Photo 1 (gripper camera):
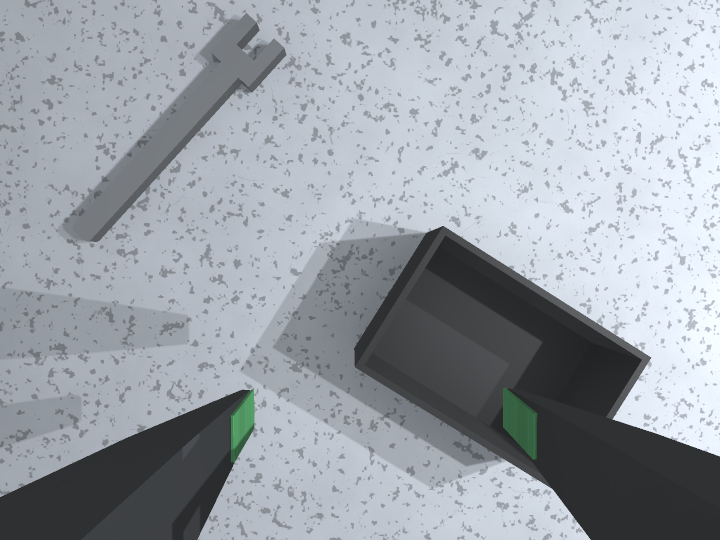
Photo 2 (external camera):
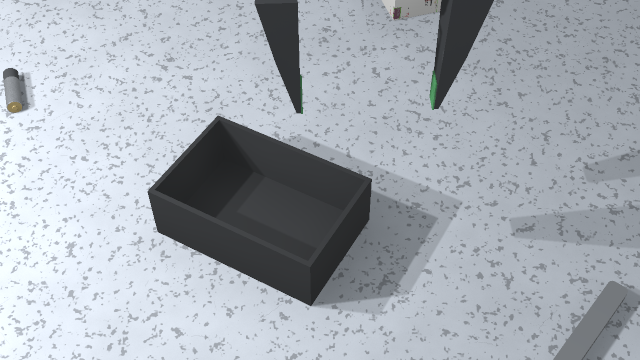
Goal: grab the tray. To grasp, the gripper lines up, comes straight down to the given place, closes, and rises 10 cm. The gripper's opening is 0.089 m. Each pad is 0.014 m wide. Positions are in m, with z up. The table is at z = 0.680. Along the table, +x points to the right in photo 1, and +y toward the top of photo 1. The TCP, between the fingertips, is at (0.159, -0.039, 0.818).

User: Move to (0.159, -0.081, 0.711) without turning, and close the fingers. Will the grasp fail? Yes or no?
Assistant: Yes

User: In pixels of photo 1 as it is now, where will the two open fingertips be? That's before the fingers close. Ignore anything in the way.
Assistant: (297, 412) and (437, 411)
